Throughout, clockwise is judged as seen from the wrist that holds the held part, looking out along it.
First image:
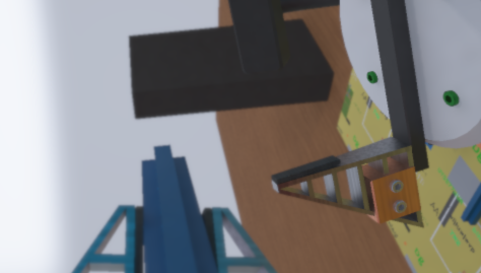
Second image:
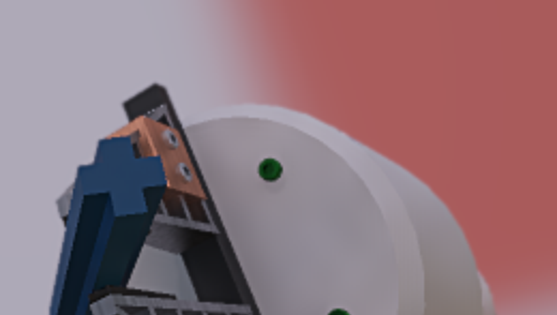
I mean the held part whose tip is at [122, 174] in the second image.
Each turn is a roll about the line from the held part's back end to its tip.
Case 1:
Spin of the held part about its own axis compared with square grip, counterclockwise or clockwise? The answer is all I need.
Counterclockwise
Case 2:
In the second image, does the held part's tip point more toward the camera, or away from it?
Toward
